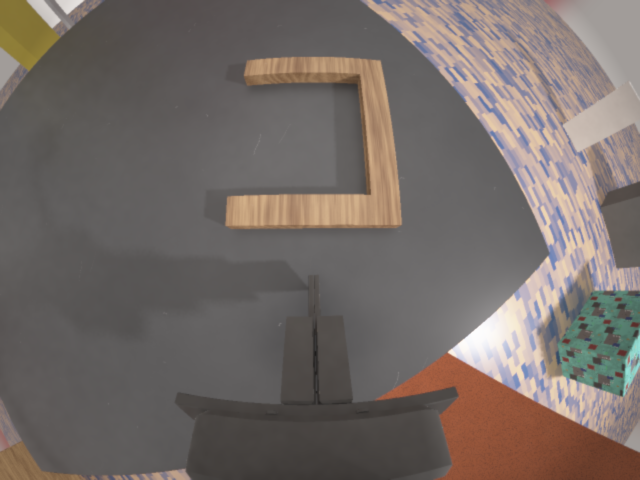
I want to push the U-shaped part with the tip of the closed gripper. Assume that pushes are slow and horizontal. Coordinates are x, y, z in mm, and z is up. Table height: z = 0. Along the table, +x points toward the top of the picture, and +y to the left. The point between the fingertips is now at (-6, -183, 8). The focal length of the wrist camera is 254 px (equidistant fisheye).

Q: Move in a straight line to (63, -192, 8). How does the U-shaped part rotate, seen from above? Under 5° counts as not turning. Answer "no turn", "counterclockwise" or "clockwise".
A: no turn

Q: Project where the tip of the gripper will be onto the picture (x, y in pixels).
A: (327, 181)

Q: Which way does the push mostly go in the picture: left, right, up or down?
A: up
